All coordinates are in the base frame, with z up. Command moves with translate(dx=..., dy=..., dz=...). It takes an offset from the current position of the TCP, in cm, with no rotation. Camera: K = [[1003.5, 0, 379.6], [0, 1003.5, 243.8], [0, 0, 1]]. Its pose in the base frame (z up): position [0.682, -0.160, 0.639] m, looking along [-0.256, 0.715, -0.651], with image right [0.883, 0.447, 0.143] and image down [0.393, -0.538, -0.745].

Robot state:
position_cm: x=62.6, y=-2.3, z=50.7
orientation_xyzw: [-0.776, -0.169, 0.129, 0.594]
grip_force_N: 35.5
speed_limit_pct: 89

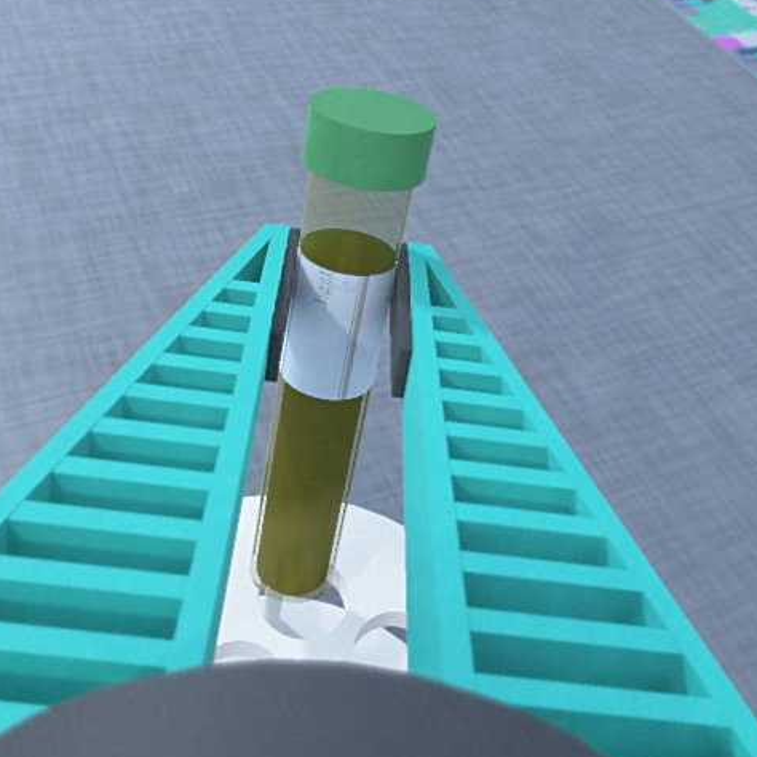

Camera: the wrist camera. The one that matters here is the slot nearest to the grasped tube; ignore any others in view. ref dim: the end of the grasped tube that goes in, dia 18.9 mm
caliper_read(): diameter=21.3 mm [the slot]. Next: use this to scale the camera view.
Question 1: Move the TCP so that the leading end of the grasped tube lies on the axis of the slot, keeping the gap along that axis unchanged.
translate(dx=0.3, dy=0.3, dz=0.0)
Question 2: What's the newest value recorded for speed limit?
89%
